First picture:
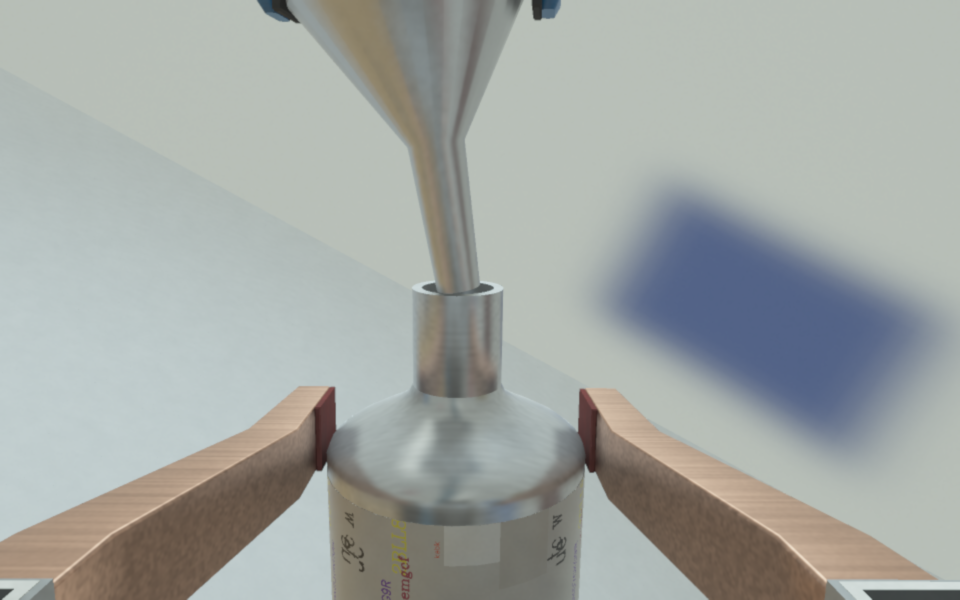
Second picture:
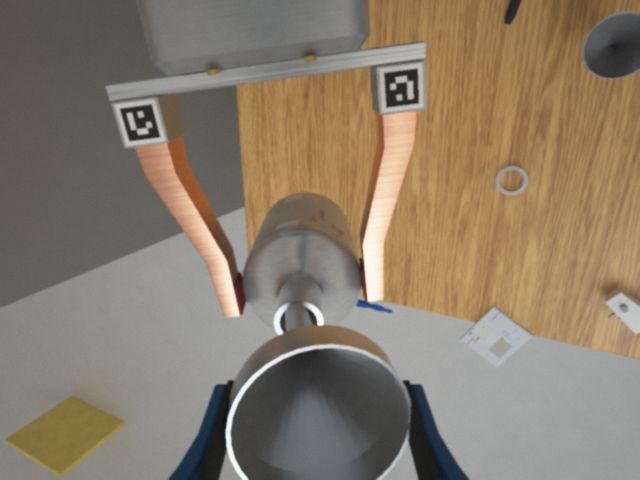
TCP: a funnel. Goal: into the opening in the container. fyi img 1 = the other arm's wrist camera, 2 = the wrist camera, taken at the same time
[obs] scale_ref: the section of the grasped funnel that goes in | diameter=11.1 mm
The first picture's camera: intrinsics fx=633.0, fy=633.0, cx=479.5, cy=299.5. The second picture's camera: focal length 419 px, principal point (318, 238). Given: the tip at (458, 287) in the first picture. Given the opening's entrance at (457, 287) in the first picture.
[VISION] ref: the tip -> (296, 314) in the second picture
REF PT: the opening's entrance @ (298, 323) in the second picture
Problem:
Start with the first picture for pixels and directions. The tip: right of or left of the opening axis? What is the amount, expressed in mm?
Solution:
0 mm

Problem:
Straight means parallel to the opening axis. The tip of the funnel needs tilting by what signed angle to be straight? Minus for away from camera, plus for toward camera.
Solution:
+4°

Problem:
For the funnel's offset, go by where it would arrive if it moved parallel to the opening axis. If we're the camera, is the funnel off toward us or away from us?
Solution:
toward us
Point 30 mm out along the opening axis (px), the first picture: (458, 139)
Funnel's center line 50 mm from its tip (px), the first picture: (417, 22)
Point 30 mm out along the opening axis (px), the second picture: (294, 371)
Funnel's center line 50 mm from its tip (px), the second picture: (313, 391)
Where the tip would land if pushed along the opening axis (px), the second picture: (296, 312)
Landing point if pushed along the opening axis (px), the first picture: (458, 291)

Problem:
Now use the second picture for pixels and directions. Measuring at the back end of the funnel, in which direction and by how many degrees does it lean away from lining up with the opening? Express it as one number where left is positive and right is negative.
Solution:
-8°

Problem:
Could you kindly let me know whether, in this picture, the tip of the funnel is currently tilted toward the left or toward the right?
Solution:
The tip is tilted toward the left.
